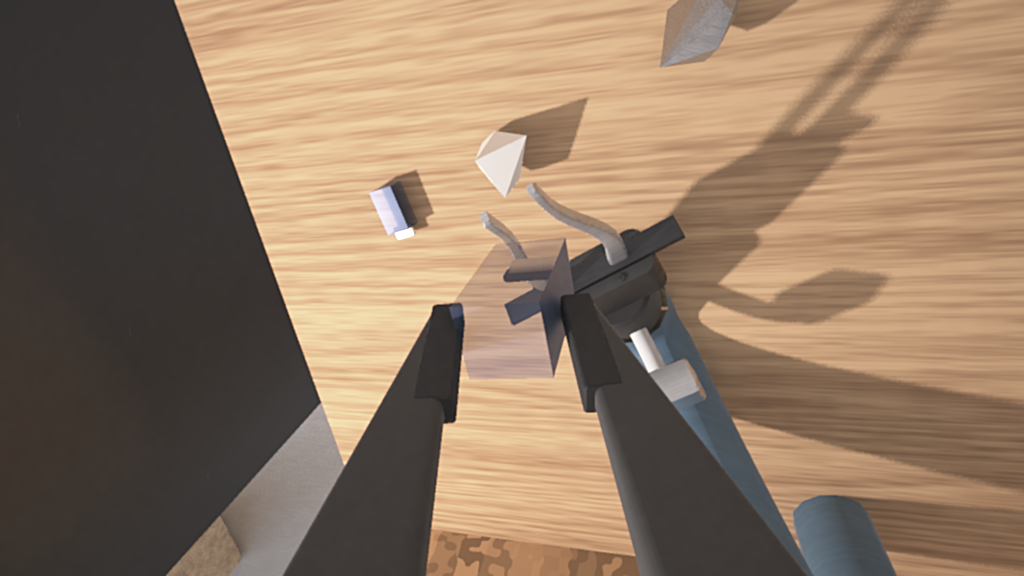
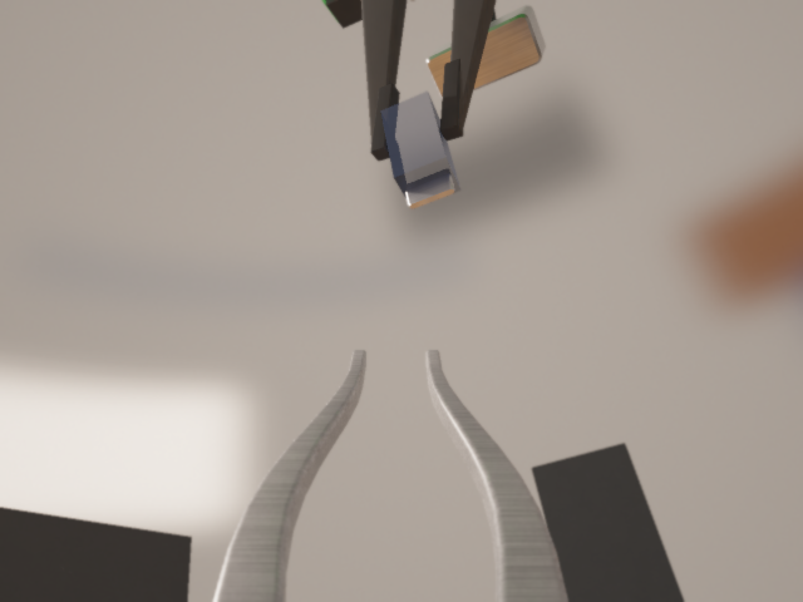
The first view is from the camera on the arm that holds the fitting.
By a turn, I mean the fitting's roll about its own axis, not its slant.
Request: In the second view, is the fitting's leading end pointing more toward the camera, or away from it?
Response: toward
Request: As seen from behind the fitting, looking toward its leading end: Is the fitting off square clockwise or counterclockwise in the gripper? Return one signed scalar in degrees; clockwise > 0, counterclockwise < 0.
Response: -8
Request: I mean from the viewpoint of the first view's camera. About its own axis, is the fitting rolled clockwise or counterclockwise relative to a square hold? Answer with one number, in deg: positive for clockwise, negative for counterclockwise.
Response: -8
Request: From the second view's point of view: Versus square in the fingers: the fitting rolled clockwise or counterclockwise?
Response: clockwise
